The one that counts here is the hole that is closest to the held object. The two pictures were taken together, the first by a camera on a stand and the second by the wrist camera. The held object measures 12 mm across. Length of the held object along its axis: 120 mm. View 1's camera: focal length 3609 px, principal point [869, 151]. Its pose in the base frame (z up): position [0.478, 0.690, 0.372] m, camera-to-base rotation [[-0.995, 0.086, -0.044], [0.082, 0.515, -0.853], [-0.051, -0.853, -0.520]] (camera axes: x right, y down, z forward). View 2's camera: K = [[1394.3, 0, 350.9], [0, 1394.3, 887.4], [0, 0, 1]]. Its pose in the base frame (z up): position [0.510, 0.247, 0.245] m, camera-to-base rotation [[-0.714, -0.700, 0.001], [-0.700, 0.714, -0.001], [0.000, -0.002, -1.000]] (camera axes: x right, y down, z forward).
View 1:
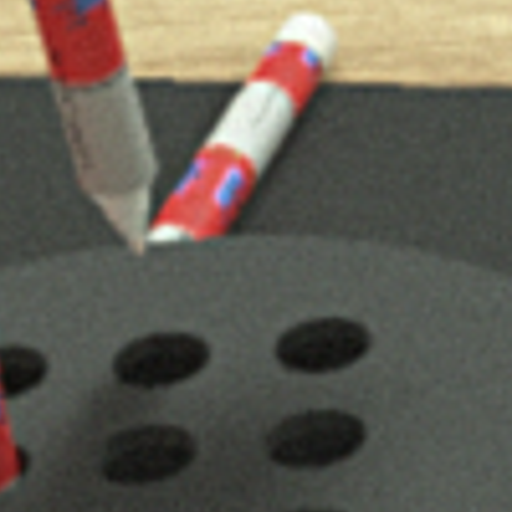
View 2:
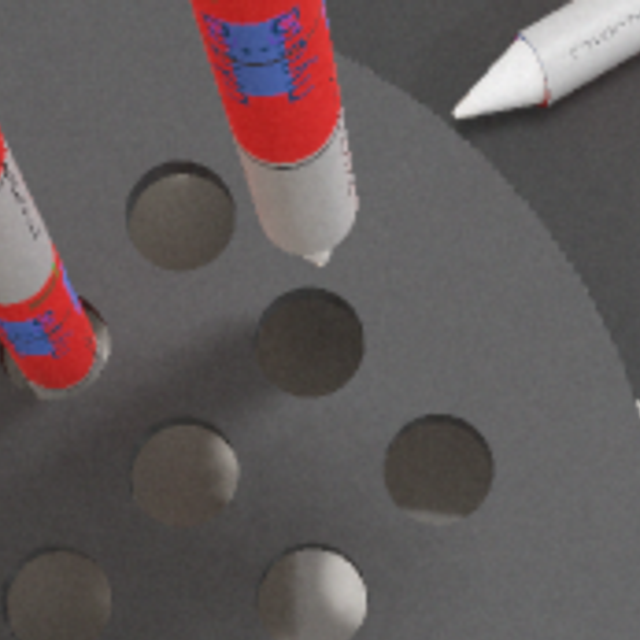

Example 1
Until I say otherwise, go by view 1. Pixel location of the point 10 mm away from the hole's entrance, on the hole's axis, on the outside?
[151, 308]
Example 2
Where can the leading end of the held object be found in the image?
[139, 252]
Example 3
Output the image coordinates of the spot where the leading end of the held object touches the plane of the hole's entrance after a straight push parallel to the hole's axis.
[157, 346]
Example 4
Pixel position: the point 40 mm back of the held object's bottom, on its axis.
[83, 46]
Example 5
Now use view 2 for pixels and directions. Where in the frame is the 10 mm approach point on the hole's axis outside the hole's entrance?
[307, 314]
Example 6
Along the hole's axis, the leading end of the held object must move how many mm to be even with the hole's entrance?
18.5 mm
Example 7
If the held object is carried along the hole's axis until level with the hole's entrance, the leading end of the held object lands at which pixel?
[323, 318]
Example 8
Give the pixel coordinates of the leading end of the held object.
[320, 261]
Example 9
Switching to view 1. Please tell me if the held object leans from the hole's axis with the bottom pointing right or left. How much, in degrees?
right, 4°
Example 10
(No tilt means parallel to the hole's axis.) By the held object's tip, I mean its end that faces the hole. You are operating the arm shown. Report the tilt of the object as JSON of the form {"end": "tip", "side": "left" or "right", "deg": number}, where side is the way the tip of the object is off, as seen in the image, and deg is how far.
{"end": "tip", "side": "right", "deg": 4}
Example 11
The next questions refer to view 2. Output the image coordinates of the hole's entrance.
[309, 342]
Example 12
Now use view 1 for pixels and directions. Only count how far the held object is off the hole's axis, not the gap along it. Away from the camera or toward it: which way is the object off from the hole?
away
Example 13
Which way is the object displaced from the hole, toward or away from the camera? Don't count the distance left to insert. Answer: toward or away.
away
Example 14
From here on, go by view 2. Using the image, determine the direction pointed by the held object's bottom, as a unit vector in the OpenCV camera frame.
[0.08, 0.00, 1.00]
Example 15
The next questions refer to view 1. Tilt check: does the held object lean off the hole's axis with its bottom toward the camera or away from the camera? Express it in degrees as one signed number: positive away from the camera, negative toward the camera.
+3
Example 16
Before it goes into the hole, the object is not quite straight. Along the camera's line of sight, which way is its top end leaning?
Toward the camera
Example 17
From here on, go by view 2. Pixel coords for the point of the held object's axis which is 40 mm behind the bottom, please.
[279, 90]
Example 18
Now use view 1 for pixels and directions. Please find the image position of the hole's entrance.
[161, 359]
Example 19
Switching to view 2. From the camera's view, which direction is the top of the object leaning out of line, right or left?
Left
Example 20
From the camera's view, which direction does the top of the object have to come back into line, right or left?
Right
